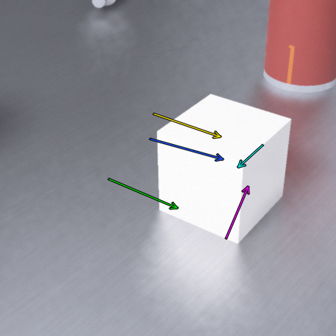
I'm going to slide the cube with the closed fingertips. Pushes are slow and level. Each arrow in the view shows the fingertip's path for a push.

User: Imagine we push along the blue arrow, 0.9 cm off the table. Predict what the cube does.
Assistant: It slides, and turns clockwise by about 25° (seen from above).

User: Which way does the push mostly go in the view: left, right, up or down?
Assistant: right

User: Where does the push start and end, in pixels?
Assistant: From [150, 139] to [222, 159]
